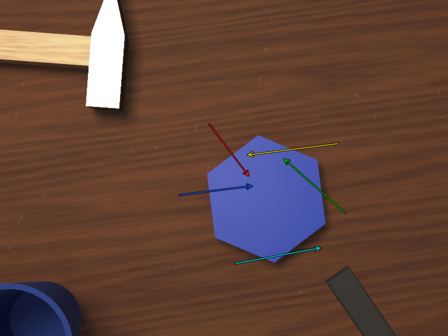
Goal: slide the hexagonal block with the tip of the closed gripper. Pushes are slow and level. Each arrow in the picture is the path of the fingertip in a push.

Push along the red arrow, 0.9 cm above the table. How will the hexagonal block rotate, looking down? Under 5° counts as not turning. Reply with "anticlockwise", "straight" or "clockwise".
straight
